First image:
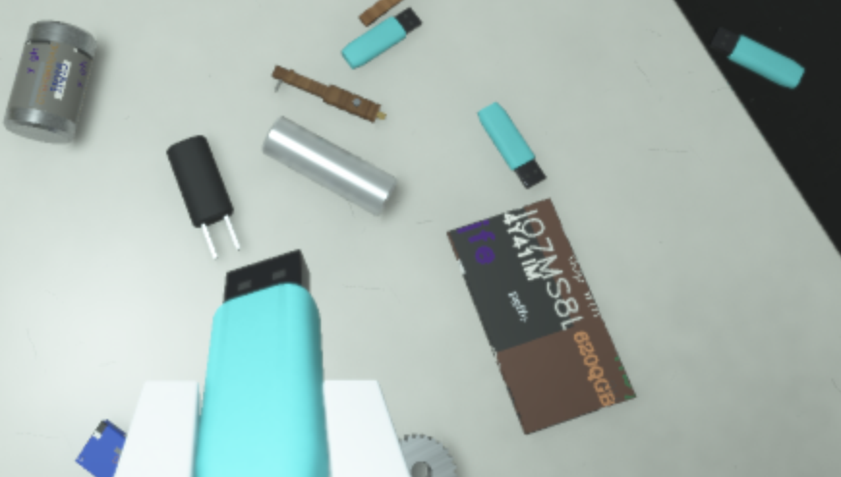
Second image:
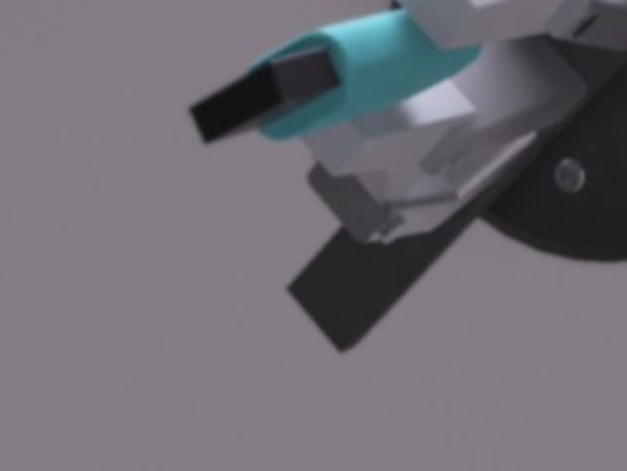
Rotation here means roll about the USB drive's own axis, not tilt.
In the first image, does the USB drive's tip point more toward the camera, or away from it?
Away

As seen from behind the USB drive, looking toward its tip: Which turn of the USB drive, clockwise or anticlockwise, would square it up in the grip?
Clockwise

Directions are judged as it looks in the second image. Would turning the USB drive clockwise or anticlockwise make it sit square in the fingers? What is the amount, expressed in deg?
Anticlockwise, 20°

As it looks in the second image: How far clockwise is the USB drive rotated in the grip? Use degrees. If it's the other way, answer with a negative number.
20
